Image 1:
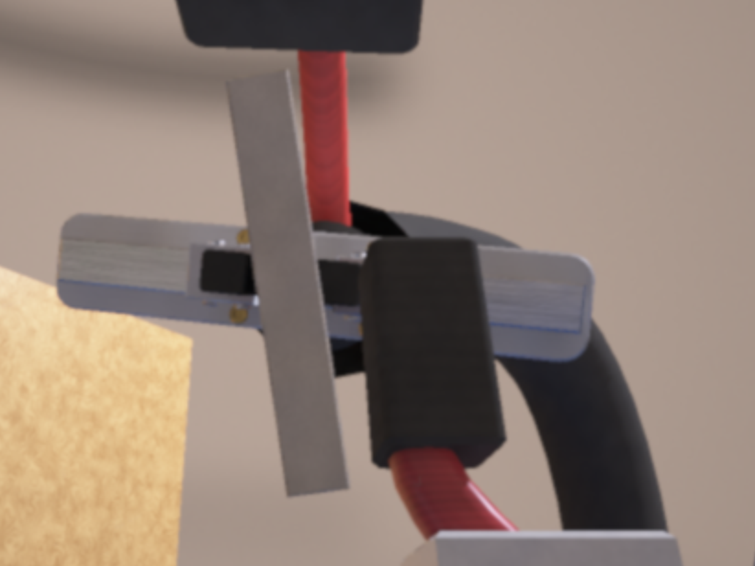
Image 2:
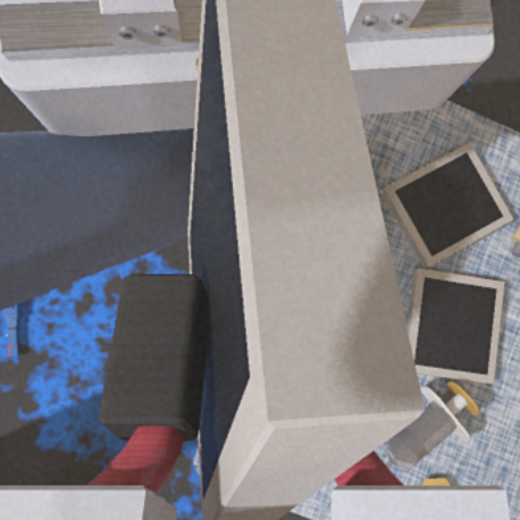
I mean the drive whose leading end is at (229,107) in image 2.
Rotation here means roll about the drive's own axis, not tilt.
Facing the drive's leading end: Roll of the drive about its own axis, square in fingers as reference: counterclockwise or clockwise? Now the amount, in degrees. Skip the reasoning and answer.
14 degrees counterclockwise
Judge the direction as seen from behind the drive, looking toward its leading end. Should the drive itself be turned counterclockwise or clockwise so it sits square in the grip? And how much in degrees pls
14 degrees counterclockwise
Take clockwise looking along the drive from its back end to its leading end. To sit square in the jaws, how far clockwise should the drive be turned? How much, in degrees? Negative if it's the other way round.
-14
